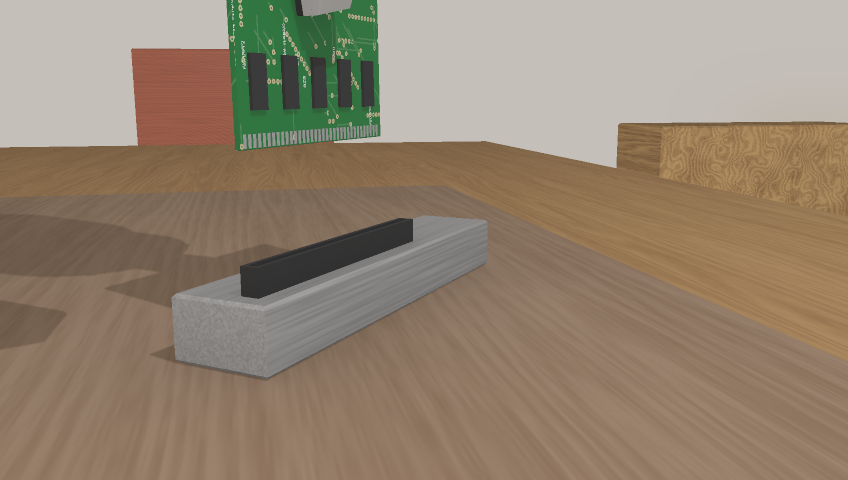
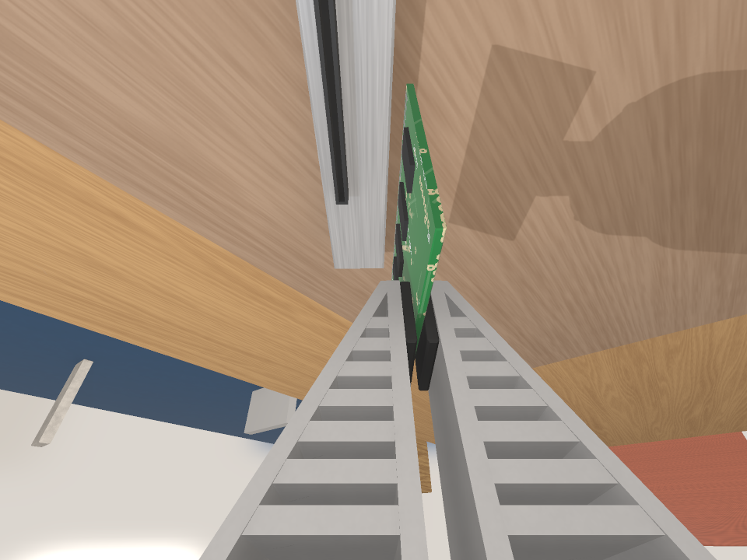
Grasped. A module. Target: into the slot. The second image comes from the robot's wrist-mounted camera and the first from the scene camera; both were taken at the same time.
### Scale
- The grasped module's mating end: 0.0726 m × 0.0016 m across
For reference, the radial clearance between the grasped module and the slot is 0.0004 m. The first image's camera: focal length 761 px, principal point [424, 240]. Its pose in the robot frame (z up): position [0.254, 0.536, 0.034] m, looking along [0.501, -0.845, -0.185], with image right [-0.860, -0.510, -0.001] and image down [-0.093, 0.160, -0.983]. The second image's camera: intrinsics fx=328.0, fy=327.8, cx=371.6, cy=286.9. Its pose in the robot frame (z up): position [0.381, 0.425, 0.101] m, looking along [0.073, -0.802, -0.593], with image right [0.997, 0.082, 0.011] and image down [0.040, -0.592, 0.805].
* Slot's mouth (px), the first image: [340, 238]
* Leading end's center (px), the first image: [318, 142]
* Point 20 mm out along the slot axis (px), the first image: [338, 163]
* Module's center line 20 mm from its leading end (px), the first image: [315, 73]
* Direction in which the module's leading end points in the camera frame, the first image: [0.01, 0.98, 0.18]
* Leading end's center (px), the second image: [399, 210]
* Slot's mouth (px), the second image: [332, 105]
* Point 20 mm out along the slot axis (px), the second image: [328, 140]
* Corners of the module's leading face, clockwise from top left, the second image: [405, 90], [412, 90], [395, 278], [391, 278]
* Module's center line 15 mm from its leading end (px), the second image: [403, 244]
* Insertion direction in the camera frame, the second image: [-0.01, -0.80, 0.59]
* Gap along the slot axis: 24 mm
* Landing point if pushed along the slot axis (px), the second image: [395, 165]
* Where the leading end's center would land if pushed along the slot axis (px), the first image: [320, 221]
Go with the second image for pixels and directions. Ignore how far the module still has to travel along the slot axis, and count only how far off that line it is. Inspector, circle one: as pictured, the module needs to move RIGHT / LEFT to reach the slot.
Left
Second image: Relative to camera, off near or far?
Far
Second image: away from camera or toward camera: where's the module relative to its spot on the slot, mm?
away from camera, 21 mm
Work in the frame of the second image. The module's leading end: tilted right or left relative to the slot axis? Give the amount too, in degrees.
Left, 0.7 degrees
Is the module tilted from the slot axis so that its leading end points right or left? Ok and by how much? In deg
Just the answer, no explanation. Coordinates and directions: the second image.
Left, 0.7 degrees
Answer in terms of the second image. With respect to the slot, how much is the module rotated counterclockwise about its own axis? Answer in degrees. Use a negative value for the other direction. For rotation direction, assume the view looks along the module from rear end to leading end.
0.0
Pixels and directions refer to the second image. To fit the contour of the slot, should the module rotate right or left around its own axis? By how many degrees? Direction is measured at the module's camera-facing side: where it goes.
0.0 degrees
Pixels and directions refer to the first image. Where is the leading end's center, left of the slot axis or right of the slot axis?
Left
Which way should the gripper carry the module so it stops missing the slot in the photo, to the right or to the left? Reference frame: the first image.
It should carry it to the right.
